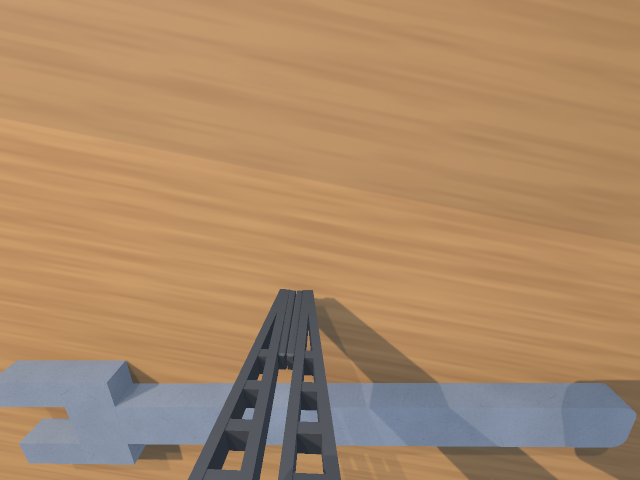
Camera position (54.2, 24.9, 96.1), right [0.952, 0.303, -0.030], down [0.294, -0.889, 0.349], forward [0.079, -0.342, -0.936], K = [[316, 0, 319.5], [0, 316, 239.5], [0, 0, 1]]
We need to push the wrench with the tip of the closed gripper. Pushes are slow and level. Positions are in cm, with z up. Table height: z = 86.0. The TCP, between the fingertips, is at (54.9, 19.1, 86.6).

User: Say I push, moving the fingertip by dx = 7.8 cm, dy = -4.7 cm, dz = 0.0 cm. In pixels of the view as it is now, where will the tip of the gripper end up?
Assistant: (445, 441)

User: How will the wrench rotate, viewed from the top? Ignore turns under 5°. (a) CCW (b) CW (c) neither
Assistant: b

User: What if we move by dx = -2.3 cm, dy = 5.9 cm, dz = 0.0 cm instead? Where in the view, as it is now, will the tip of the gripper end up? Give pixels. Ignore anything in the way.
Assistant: (277, 95)

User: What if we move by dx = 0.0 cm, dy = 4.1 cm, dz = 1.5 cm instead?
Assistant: (334, 195)

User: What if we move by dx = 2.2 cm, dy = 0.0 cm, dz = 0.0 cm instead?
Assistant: (357, 314)

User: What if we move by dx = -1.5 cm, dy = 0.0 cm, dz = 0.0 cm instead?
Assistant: (255, 284)
